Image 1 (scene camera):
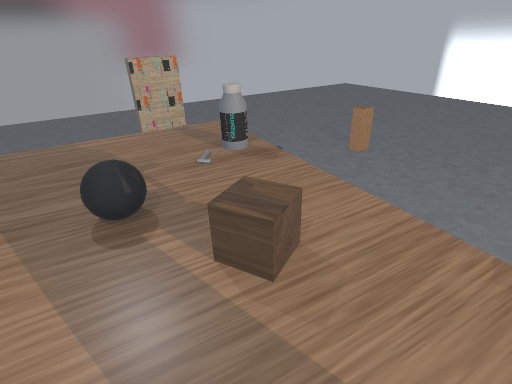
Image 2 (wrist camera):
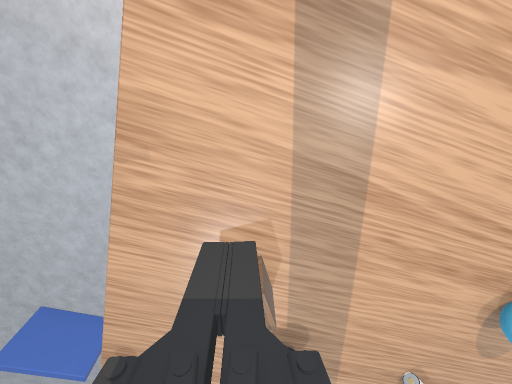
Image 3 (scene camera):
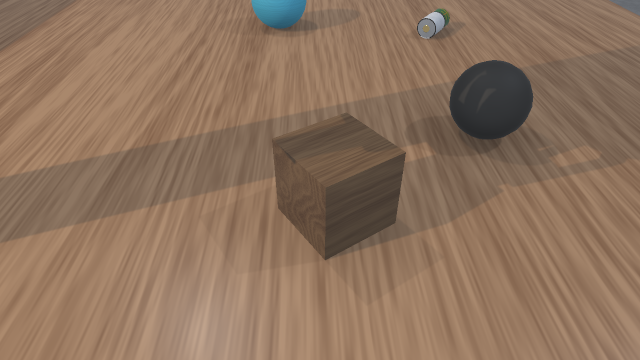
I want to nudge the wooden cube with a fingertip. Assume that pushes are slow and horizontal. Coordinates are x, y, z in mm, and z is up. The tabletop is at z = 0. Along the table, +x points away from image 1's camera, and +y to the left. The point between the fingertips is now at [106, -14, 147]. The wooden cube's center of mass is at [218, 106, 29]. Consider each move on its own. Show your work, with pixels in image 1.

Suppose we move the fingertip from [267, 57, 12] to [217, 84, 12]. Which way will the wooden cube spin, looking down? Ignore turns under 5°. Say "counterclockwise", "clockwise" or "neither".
Center of mass: [257, 224]
Path: [305, 211] to [283, 240]
Looking along the push, its line passes 20 mm left of the center of mass.
Pushing on the left turns it clockwise.
Answer: clockwise

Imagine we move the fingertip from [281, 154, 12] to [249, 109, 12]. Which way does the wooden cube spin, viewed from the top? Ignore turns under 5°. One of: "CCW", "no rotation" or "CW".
Center of mass: [257, 224]
Path: [213, 205] to [254, 221]
Looking along the push, its line passes 23 mm left of the center of mass.
Pushing on the left turns it clockwise.
Answer: CW

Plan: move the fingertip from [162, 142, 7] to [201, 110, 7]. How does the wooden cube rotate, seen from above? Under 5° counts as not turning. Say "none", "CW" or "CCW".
Center of mass: [257, 224]
Path: [209, 293] to [254, 257]
Looking along the push, its line passes 8 mm right of the center of mass.
Pushing on the right turns it counterclockwise.
Answer: CCW

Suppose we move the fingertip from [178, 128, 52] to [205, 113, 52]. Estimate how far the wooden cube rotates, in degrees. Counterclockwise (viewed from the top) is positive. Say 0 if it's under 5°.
Center of mass: [257, 224]
Path: [225, 230] to [248, 209]
The line of the push goes through the center of mass.
That leaves almost no lever to turn it.
Answer: 0
